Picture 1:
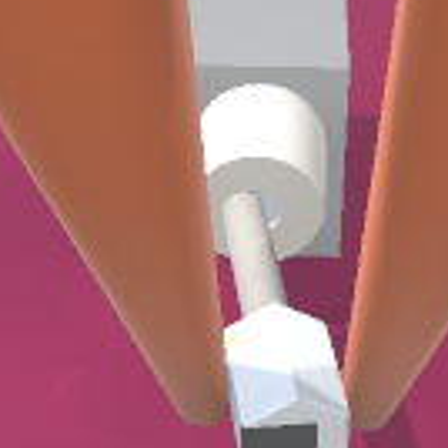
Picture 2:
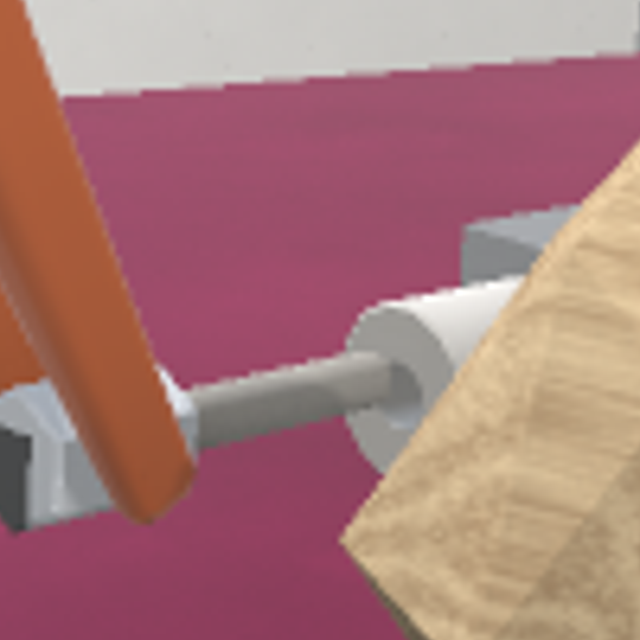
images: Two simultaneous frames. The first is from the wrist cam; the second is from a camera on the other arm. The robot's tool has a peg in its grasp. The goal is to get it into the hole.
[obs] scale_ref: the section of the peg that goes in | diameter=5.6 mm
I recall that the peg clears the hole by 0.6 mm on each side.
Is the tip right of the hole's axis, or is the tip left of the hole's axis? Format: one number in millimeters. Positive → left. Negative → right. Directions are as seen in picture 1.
2
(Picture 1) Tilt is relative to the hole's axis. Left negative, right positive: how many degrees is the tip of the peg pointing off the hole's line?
-9°
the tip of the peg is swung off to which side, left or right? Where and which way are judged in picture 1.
left
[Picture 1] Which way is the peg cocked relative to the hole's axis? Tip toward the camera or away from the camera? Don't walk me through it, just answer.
away
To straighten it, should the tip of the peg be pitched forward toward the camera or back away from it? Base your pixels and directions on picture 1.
The tip should be pitched forward toward the camera.
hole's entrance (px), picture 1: (256, 211)
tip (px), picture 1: (242, 210)
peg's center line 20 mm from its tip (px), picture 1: (262, 296)
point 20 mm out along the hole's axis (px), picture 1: (252, 303)
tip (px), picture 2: (369, 379)
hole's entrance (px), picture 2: (399, 396)
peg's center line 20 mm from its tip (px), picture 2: (229, 411)
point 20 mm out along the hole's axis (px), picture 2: (237, 432)
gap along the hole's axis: 2 mm
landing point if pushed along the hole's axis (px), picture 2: (388, 374)
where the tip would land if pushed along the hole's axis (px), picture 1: (243, 200)
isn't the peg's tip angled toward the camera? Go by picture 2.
no
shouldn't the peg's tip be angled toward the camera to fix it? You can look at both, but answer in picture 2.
yes
